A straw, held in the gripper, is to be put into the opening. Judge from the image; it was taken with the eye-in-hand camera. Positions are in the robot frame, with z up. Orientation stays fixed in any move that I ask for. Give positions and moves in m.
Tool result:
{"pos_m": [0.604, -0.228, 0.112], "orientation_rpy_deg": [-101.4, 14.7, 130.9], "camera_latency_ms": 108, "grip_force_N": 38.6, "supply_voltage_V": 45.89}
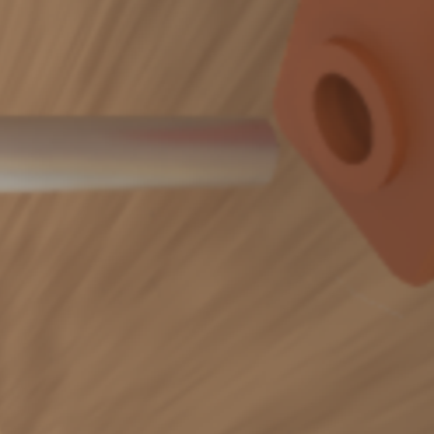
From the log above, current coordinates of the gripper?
[0.604, -0.228, 0.112]
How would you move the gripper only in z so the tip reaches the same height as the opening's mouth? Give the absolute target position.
[0.604, -0.228, 0.100]
